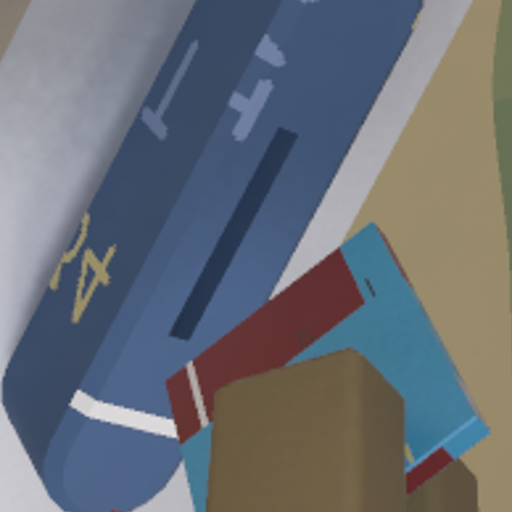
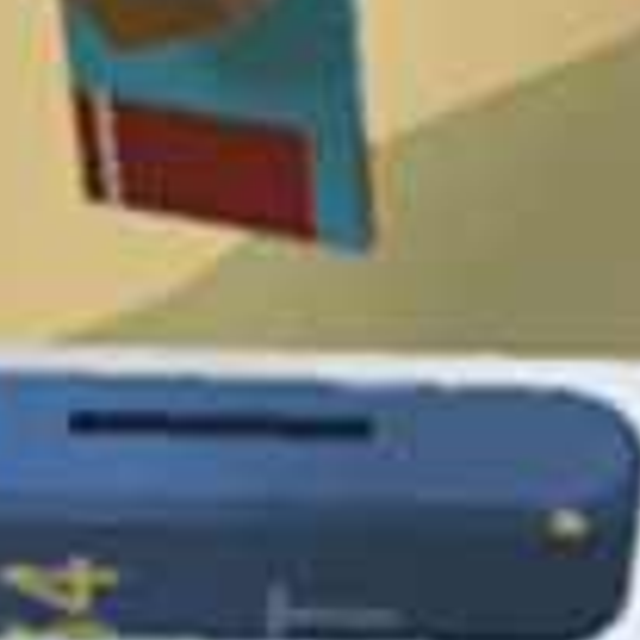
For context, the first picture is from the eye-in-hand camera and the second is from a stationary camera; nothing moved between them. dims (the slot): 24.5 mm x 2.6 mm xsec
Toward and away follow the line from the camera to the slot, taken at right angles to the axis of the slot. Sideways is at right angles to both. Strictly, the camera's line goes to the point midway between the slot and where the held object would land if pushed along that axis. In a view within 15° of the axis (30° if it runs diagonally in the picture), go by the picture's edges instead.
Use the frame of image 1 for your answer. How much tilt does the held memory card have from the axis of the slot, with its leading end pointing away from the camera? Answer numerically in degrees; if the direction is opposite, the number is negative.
+10
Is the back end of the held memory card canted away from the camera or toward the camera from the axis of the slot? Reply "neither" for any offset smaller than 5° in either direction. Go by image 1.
Toward
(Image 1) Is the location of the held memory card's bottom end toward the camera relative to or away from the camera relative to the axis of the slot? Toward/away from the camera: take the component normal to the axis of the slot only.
Toward
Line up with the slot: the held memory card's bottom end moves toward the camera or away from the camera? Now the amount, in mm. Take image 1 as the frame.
Away, 4 mm
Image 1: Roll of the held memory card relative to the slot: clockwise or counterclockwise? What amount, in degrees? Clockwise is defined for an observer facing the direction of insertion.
Clockwise, 23°
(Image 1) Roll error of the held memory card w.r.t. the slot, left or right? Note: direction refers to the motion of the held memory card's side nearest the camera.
Right
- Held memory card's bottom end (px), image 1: (274,307)
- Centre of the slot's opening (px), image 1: (233,235)
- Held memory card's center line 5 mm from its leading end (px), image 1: (285,335)
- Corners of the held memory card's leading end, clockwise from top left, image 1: (164,380), (372,219), (385,235), (178,394)
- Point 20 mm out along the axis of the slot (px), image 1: (319,333)
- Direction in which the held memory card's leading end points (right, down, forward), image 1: [-0.22, -0.35, 0.91]
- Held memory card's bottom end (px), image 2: (227,222)
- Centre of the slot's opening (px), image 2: (220,425)
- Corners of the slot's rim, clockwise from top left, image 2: (68,409), (373,417), (372,442), (65,433)
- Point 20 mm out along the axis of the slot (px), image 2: (218,250)
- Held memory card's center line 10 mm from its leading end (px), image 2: (216,109)
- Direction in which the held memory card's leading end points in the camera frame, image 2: [0.07, 0.81, 0.59]
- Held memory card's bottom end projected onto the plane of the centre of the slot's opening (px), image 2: (228,382)
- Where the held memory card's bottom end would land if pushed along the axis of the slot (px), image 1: (198,218)
